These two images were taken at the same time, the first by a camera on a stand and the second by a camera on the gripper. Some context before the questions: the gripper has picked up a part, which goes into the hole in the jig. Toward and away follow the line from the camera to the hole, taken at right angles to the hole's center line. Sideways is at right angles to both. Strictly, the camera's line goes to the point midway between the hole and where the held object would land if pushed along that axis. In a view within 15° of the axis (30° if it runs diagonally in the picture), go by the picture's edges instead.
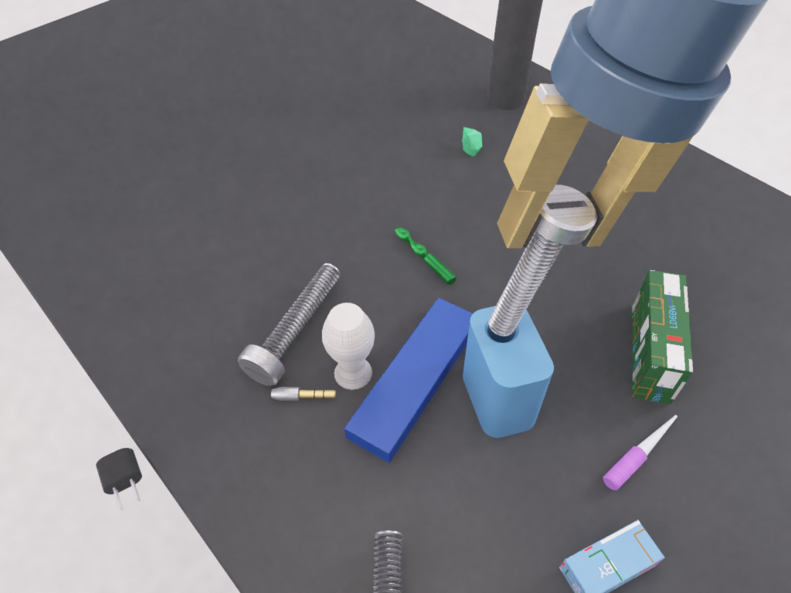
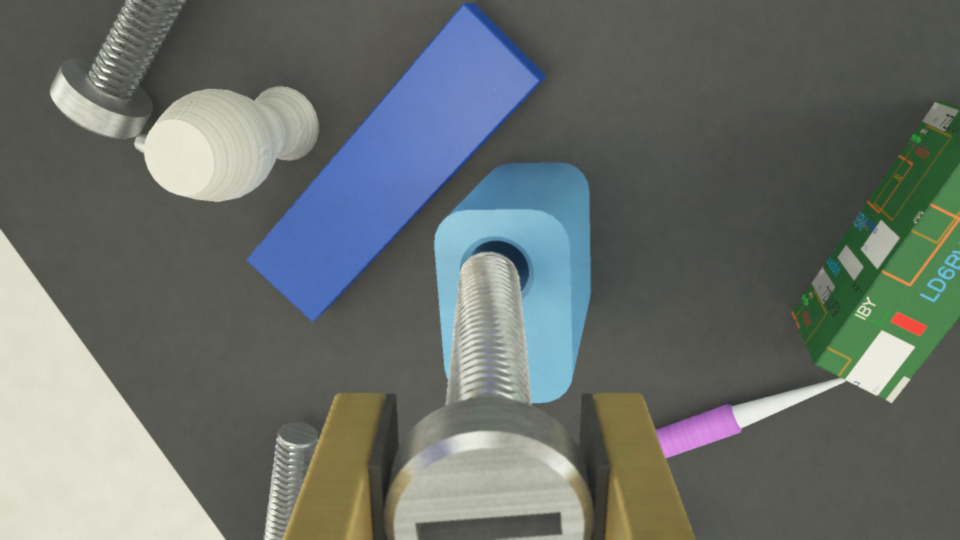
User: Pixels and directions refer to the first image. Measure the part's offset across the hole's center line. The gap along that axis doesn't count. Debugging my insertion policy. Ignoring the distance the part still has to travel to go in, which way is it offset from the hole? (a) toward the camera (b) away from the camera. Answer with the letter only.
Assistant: a
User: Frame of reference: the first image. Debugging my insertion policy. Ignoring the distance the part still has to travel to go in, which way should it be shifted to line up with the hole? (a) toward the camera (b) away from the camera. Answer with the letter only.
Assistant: b
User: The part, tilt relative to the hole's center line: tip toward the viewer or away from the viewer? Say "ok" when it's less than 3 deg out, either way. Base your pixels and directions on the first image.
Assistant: toward
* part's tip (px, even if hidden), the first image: [500, 325]
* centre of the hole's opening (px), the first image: [501, 329]
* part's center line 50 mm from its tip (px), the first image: [524, 282]
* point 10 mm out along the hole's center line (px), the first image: [503, 321]
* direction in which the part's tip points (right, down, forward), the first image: [-0.19, 0.61, 0.77]
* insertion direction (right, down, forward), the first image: [0.01, 0.62, 0.79]
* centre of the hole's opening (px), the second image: [496, 272]
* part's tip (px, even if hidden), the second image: [489, 279]
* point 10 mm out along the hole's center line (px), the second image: [490, 282]
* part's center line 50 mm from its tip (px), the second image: [489, 348]
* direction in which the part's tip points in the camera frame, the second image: [0.00, -0.36, 0.93]
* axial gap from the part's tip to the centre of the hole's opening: 5.5 mm
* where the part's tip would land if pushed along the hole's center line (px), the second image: [492, 273]
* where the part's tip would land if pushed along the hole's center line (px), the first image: [500, 330]
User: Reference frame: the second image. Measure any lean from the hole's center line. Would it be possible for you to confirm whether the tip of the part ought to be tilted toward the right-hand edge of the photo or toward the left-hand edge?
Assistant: It ought to be tilted toward the right-hand edge.
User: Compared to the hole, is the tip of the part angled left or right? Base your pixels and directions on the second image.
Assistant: Left.
